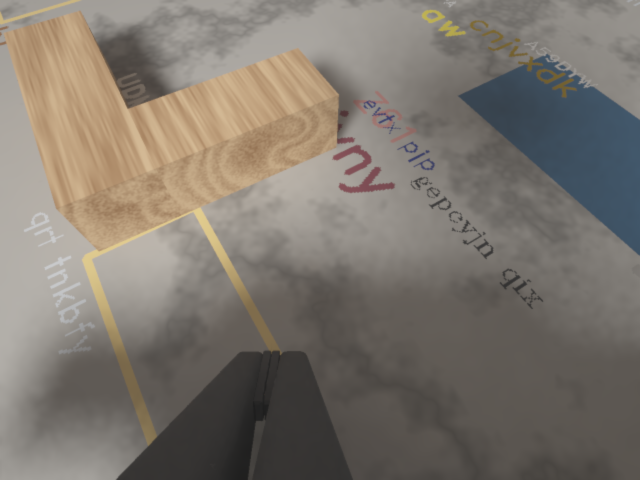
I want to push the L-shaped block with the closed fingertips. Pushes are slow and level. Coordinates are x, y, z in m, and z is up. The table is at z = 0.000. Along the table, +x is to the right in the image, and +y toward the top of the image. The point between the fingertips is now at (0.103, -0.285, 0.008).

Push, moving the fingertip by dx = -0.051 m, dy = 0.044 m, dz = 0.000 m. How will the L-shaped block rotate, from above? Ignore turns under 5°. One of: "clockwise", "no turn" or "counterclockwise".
clockwise

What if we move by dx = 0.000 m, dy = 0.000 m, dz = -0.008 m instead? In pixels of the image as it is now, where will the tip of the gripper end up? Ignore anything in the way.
(277, 367)

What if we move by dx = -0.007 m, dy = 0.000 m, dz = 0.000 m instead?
(237, 358)

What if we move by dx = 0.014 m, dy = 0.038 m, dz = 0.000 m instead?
(337, 204)
